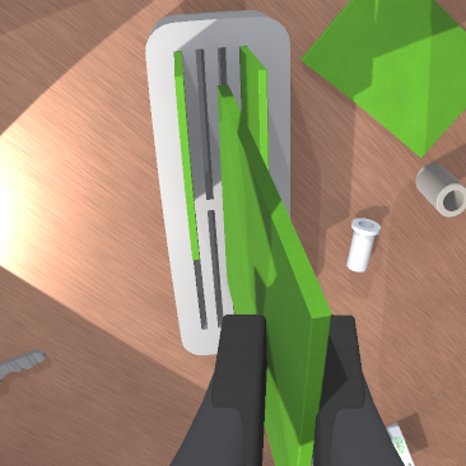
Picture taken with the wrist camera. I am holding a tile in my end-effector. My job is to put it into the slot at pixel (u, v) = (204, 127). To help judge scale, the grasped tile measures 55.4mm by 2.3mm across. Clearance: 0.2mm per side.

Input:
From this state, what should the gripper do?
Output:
Tilt the tile's rear end 2° left and 8° closer to the camera, pivoting on its leading end. Move the tile 2.2 mm left and 2.2 mm farther from the camera. Then push it straight in.
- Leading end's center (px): [226, 193]
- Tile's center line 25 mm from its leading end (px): [246, 256]
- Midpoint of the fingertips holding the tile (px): [288, 341]
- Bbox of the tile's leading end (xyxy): [217, 84, 235, 280]
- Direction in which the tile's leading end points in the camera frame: [-0.23, -0.71, 0.67]
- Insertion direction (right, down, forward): [-0.17, -0.62, 0.77]
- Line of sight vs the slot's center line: 17°
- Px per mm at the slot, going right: 2.9
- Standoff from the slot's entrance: 63.5 mm
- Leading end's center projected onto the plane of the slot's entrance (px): [209, 120]
